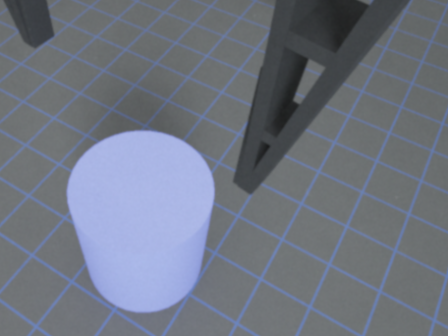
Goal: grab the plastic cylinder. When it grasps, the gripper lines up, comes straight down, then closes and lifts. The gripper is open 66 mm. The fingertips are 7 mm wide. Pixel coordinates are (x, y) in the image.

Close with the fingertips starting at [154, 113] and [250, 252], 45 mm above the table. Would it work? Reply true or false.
false
